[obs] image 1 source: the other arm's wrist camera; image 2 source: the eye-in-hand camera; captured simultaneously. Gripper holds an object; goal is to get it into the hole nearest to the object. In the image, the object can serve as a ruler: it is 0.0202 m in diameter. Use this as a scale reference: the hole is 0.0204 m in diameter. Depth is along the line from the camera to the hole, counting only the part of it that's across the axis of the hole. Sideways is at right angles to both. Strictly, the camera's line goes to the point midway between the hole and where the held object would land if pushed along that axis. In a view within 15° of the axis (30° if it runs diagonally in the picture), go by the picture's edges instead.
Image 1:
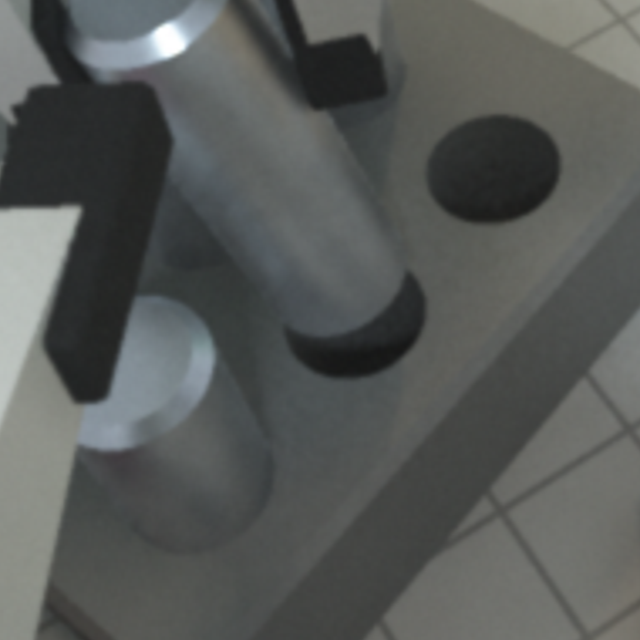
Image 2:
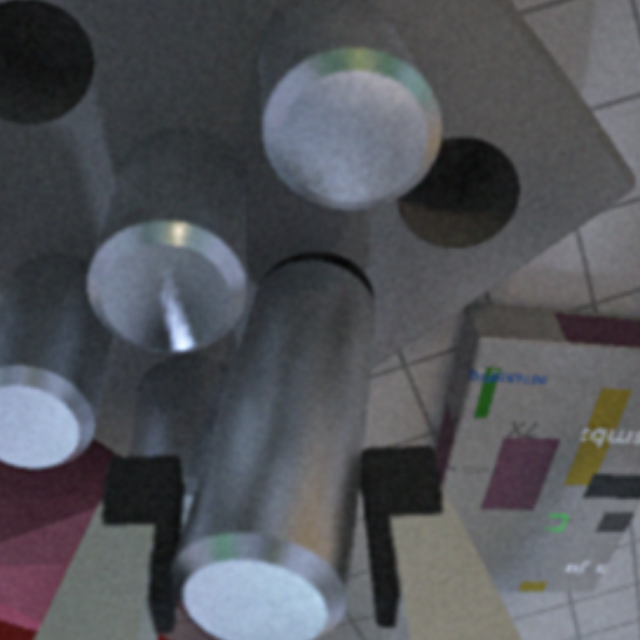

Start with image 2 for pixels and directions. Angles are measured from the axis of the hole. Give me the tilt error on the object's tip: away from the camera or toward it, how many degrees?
Away from the camera, 3°
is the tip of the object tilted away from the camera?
yes
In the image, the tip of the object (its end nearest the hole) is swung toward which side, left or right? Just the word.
right
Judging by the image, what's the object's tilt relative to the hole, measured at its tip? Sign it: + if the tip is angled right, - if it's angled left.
9°
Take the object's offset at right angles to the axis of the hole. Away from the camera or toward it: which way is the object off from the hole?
toward
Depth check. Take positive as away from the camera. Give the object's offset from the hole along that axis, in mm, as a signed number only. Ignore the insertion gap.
-3
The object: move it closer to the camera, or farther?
Farther
